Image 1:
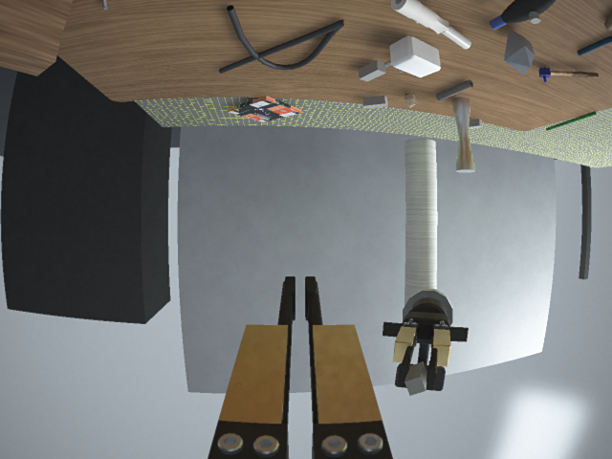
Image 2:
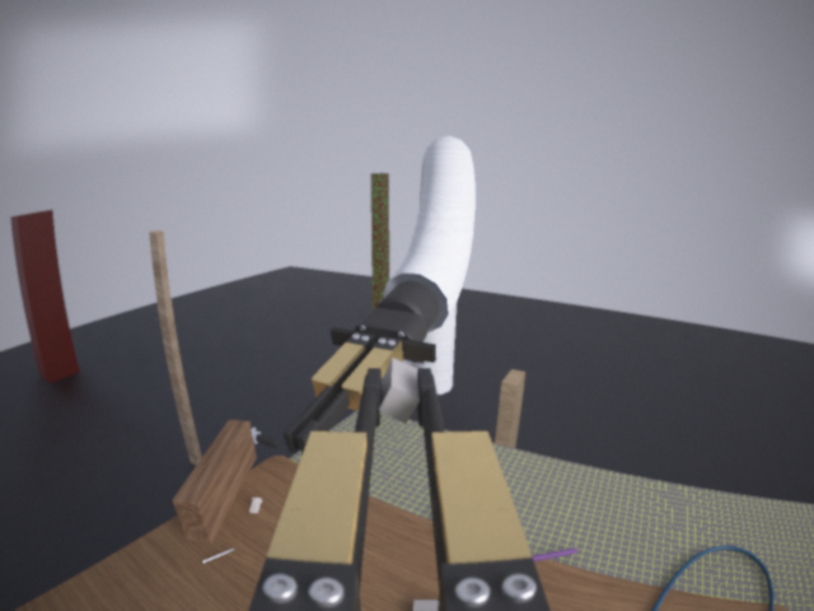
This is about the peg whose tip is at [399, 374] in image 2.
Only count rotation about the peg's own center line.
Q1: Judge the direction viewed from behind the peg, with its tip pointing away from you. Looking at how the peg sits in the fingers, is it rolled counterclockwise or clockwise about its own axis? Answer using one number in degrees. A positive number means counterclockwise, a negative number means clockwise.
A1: -26
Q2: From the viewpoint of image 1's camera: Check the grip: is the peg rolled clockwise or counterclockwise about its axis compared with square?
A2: counterclockwise
